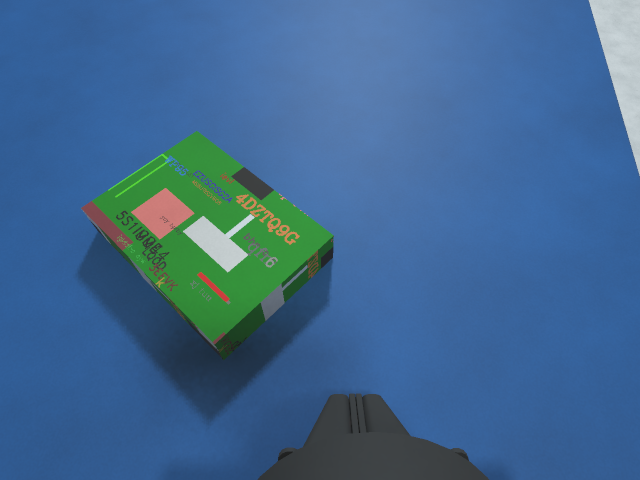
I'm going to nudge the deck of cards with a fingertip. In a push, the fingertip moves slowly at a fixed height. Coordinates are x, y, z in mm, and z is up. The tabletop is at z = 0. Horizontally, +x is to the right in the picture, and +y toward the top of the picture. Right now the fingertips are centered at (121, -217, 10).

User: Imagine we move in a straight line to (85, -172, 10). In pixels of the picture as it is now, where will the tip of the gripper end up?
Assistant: (254, 280)

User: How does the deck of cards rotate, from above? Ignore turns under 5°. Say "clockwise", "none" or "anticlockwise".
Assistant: none
